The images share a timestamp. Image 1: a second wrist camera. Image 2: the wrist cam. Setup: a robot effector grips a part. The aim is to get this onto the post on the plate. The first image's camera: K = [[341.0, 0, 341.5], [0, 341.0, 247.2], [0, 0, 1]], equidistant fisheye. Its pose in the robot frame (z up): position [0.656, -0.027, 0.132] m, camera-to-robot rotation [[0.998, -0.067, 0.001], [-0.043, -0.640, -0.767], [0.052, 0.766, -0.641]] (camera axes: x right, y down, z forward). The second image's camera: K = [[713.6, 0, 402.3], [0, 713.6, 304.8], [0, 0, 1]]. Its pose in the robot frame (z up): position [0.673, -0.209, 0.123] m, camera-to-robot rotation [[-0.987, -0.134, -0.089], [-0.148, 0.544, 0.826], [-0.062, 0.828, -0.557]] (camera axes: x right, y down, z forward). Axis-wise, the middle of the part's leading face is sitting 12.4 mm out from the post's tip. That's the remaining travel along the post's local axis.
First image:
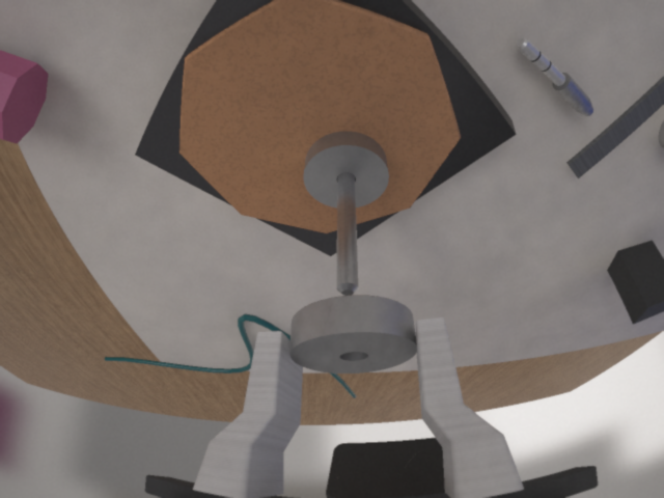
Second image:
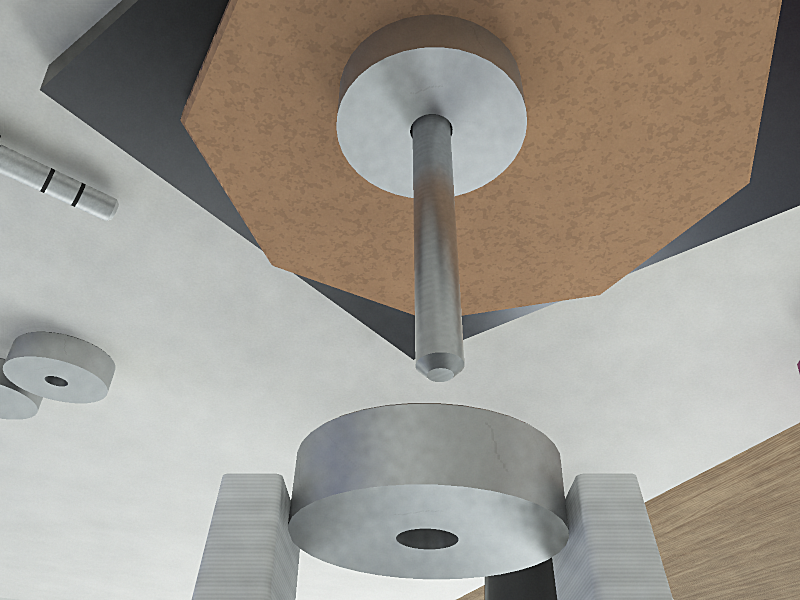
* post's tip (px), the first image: (347, 292)
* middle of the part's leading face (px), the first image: (352, 323)
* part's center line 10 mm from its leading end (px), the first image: (354, 355)
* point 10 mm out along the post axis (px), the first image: (347, 321)
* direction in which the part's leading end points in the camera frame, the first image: [-0.03, -0.80, 0.60]
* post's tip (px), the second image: (440, 375)
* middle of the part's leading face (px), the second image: (428, 465)
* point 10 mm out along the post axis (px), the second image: (442, 438)
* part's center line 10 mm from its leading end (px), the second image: (427, 537)
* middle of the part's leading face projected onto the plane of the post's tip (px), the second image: (426, 386)
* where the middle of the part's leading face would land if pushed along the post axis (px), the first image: (351, 287)

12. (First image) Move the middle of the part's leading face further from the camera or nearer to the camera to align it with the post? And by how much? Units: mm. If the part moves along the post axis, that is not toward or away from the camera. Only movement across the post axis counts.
3.4 mm further

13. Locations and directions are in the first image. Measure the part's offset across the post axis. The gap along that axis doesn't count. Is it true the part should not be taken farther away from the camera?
No

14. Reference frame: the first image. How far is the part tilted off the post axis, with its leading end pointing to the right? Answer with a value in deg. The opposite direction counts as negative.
-2

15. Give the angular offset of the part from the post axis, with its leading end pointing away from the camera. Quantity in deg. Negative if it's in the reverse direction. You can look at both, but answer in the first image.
0
